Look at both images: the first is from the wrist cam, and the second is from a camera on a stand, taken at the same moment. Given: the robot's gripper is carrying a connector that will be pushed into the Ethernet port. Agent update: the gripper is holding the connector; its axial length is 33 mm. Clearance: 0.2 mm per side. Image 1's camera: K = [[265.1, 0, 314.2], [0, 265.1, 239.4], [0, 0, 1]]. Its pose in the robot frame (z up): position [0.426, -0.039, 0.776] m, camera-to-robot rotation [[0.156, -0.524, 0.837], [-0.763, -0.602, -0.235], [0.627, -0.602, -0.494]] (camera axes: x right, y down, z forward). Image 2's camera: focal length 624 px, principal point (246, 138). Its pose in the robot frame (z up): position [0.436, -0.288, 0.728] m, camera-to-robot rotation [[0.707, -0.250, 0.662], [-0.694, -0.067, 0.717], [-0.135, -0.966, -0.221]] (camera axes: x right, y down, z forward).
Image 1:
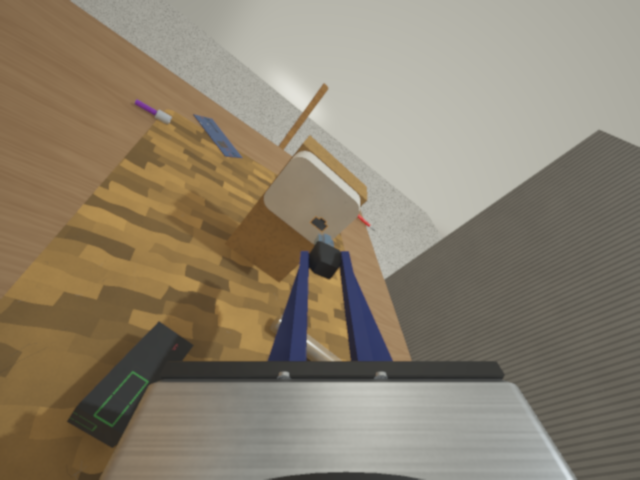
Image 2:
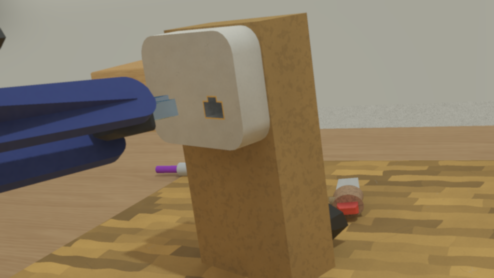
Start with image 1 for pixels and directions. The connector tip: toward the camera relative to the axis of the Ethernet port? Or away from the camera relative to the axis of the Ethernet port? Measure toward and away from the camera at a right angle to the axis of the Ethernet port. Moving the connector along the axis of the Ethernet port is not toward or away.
Toward
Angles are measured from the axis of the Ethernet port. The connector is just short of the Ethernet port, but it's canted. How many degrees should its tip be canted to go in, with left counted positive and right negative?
-9°
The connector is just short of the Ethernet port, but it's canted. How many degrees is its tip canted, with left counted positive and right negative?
+9°
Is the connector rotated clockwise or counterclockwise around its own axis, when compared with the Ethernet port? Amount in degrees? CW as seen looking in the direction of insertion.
Counterclockwise, 11°
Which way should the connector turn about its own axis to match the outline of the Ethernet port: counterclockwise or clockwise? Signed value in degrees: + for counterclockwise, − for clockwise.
-11
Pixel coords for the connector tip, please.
(323, 240)
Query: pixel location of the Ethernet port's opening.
(319, 224)
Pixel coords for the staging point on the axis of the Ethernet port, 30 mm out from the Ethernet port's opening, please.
(312, 244)
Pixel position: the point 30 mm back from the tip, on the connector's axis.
(325, 267)
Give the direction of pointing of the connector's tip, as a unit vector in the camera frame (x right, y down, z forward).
[0.00, -0.54, 0.84]
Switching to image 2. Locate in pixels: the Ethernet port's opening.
(213, 110)
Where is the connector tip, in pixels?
(167, 109)
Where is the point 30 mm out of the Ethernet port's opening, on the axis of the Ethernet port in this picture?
(158, 126)
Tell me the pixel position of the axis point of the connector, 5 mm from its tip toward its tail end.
(158, 111)
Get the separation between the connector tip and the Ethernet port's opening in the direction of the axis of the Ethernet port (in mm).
27 mm
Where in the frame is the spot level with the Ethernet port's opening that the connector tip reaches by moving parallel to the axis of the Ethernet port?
(217, 95)
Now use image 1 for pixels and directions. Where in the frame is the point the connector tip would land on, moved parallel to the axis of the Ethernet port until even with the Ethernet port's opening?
(328, 222)
